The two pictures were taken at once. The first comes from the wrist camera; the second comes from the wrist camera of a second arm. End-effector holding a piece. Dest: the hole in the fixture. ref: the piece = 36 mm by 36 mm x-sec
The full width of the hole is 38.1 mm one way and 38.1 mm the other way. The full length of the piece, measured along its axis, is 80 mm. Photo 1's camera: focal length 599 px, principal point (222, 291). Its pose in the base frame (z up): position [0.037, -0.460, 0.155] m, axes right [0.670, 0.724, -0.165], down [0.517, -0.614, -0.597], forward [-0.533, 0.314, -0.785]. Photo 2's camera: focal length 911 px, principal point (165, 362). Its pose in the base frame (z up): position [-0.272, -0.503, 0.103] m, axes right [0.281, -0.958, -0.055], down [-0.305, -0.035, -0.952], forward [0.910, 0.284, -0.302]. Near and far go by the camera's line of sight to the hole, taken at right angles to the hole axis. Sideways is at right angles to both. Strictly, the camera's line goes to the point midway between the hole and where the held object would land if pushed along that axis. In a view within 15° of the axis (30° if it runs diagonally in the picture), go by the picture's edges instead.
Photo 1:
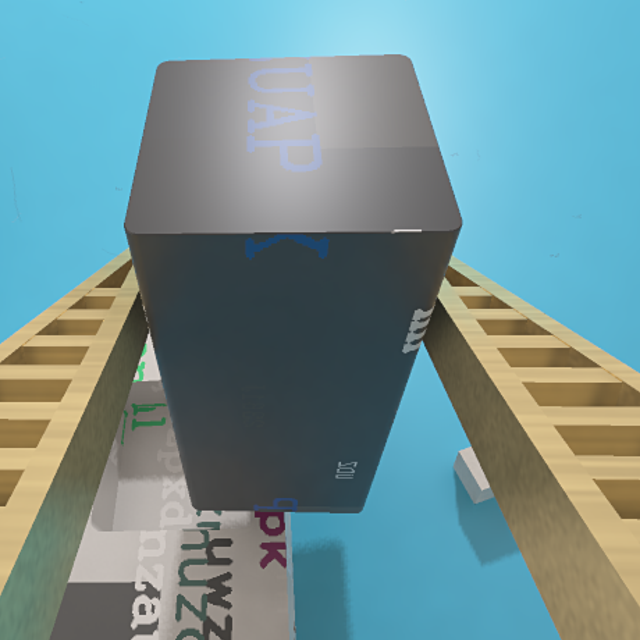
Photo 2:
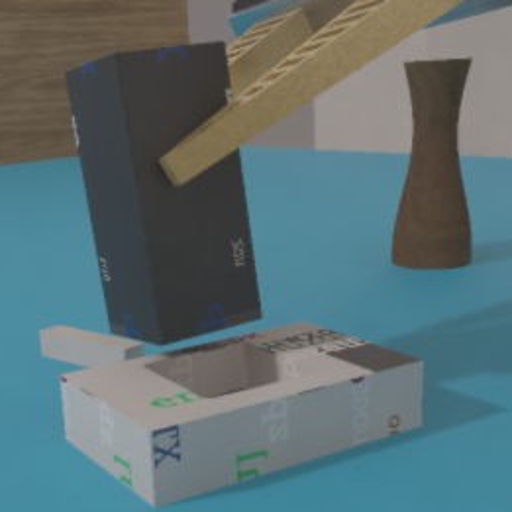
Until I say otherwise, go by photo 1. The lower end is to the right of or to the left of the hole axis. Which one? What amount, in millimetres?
right, 22.8 mm

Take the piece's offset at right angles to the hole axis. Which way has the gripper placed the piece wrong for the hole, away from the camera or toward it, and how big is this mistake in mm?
Toward the camera, 9.6 mm.

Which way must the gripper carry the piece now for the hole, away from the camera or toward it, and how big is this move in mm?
Away from the camera, 9.6 mm.

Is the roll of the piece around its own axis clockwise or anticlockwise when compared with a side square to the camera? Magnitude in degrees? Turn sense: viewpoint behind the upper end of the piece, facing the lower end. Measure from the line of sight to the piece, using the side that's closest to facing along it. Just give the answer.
anticlockwise, 3°

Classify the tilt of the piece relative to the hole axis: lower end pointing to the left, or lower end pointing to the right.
left
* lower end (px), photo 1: (275, 432)
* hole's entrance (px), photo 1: (176, 448)
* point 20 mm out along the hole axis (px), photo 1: (155, 412)
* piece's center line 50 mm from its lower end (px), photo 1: (280, 289)
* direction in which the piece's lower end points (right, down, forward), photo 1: [0.05, 0.64, 0.76]
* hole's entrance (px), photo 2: (228, 367)
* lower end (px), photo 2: (184, 326)
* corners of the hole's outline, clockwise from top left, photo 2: (139, 365), (245, 341), (322, 371), (207, 399)
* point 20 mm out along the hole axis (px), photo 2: (225, 300)
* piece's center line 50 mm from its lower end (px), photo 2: (159, 163)
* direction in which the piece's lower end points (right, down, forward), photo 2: [0.16, 0.96, 0.23]
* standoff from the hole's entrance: 7.3 mm
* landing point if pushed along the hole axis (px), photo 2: (185, 348)
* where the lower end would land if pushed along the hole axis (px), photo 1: (278, 445)

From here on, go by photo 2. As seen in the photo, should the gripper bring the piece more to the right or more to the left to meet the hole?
It should bring it more to the right.

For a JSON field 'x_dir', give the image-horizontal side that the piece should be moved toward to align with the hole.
right
